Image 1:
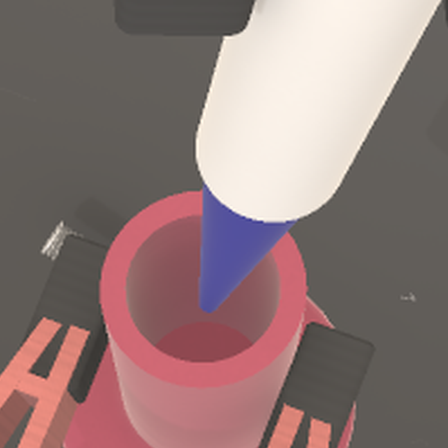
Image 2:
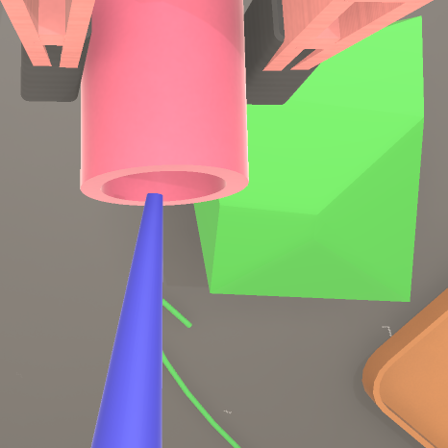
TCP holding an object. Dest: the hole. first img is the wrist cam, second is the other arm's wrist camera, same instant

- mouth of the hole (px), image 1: [202, 288]
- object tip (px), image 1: [208, 303]
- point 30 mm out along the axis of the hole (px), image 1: [201, 197]
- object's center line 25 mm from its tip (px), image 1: [238, 231]
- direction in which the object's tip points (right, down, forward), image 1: [-0.02, 0.20, 0.98]
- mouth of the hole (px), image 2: [162, 187]
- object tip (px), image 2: [154, 194]
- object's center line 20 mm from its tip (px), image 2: [139, 330]
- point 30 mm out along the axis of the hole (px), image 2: [165, 391]
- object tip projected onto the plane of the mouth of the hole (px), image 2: [154, 184]
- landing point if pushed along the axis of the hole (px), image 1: [208, 306]

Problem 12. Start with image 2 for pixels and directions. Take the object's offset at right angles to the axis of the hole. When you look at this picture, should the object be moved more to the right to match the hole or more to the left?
right

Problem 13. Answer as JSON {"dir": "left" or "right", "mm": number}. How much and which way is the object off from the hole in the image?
{"dir": "left", "mm": 1.1}

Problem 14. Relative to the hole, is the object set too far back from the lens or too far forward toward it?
Too far forward toward the lens, 2.2 mm.

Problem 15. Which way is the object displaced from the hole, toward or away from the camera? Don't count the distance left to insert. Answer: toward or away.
toward

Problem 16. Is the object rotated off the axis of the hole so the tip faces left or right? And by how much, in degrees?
7° right

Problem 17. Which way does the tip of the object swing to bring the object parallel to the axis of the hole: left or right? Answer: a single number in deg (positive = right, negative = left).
-7
